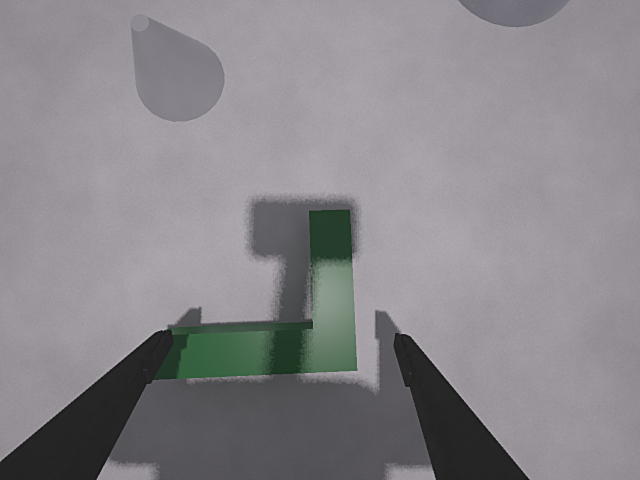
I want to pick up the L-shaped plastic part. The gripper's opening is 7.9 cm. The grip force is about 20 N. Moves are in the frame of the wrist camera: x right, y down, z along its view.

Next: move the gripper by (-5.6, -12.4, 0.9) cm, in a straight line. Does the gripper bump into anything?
No

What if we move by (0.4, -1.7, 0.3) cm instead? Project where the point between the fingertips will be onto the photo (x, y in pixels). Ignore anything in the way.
(296, 287)

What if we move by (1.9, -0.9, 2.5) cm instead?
(334, 299)
